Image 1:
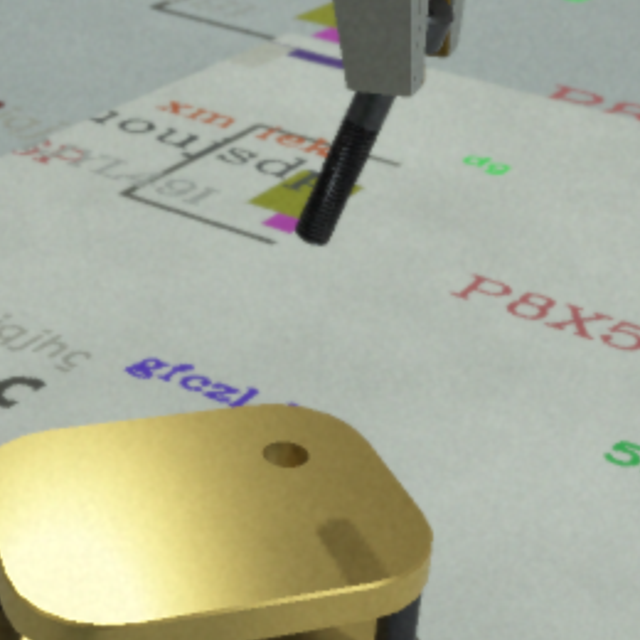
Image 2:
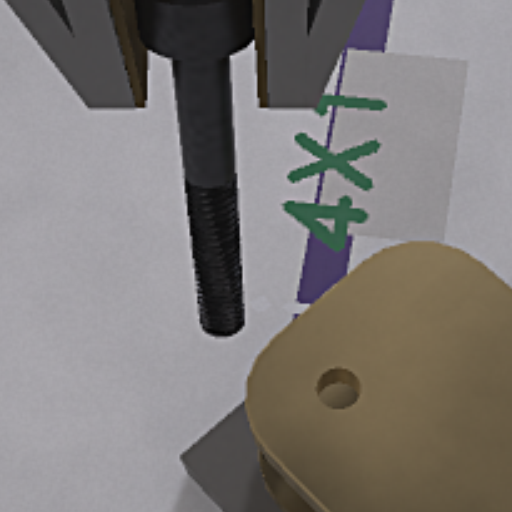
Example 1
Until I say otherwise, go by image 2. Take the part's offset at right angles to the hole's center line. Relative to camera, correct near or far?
Far
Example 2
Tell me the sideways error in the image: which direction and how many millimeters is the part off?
Left, 12.9 mm
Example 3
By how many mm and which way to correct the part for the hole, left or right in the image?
12.9 mm right
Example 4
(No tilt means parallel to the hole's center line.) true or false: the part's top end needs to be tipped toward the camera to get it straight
true
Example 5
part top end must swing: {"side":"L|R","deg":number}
{"side":"L","deg":5}
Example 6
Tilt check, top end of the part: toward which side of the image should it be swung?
Left
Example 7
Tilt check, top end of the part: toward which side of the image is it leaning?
Right
